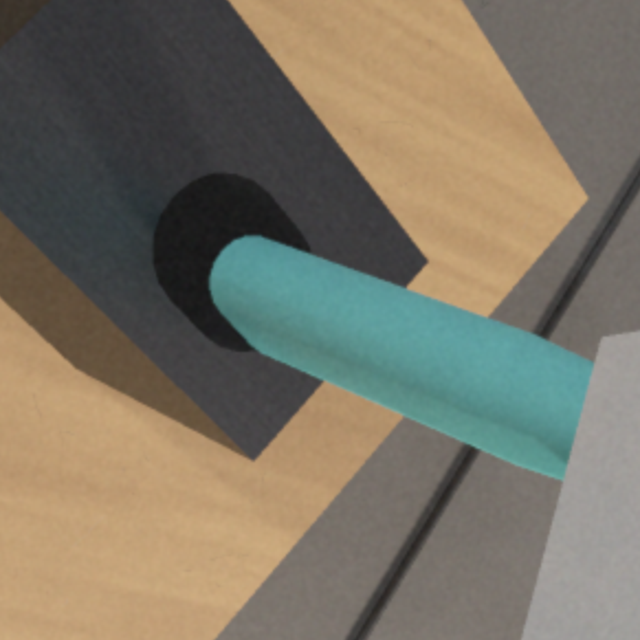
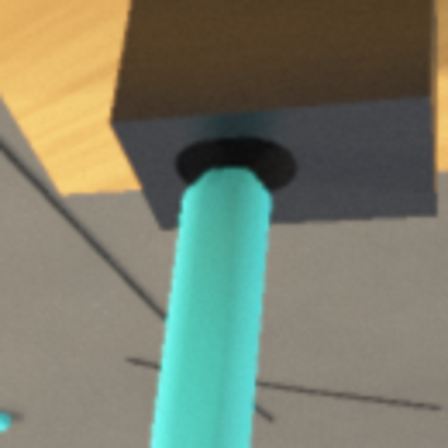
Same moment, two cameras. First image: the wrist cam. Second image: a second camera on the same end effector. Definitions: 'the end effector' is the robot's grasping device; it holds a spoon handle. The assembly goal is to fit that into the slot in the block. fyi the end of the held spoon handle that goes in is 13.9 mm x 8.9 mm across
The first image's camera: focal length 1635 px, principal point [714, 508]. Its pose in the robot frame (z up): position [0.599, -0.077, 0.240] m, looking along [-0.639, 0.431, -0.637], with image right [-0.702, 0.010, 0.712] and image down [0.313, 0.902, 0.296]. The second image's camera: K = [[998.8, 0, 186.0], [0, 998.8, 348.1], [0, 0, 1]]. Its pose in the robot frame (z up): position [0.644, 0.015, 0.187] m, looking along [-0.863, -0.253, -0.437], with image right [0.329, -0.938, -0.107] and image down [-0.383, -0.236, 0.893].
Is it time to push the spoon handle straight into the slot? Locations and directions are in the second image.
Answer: Yes. It's lined up and straight, so push it straight in.
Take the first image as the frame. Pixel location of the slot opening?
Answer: [236, 264]
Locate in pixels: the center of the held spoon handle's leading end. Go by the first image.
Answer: [244, 288]
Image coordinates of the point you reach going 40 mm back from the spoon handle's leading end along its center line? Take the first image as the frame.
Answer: [487, 385]
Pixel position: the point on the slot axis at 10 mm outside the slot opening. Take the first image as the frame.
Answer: [288, 284]
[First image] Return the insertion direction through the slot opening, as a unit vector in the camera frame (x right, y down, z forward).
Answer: [-0.71, -0.30, 0.64]
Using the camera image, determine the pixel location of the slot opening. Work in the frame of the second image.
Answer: [235, 167]
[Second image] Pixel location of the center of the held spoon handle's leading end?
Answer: [229, 179]
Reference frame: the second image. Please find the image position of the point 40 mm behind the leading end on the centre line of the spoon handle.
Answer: [204, 408]
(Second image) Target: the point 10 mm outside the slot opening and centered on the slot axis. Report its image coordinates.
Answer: [230, 218]
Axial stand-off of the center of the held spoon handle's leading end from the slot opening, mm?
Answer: 4 mm
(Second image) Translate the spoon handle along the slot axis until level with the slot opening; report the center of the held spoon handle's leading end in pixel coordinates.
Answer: [231, 159]
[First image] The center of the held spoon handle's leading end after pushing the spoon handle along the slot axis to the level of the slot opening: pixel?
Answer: [224, 280]
